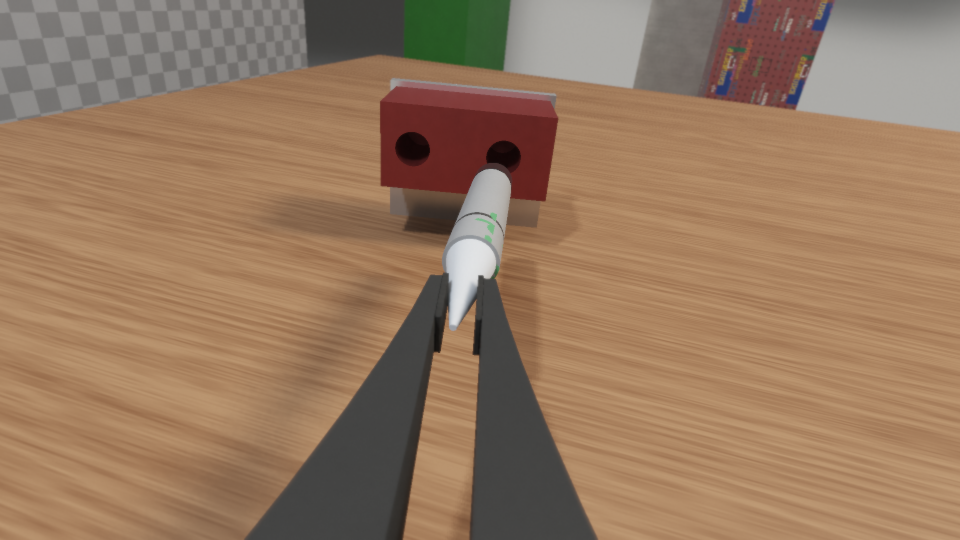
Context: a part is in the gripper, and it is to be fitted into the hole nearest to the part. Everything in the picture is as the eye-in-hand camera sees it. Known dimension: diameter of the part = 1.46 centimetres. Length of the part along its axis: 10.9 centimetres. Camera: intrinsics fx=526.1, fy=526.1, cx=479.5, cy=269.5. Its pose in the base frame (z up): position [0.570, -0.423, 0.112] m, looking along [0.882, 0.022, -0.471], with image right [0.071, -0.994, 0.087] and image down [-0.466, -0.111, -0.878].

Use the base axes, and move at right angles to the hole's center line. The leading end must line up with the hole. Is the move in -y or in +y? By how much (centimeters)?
-y, 0.42 cm
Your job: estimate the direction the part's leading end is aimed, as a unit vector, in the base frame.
[1.00, -0.03, -0.06]
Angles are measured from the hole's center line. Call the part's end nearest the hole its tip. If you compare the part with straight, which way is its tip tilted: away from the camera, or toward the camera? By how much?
Away from the camera, 4 degrees
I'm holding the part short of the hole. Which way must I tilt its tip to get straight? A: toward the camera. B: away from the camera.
A
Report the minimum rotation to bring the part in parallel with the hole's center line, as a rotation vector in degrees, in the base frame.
[0, -3, 4]
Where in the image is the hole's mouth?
(503, 157)
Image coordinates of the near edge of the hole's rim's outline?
(503, 140)
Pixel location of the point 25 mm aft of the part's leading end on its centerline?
(488, 200)
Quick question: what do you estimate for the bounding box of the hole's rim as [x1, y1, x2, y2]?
[486, 140, 520, 174]
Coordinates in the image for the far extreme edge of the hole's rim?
(503, 174)
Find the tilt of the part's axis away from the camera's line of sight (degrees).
15°
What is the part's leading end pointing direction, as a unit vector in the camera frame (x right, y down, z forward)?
[0.09, -0.41, 0.91]
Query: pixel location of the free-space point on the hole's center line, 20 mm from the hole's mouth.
(503, 172)
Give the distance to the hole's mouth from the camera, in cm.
23.5 cm
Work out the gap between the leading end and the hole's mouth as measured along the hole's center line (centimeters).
3.20 cm
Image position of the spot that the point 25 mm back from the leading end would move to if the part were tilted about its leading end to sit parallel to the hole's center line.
(492, 204)
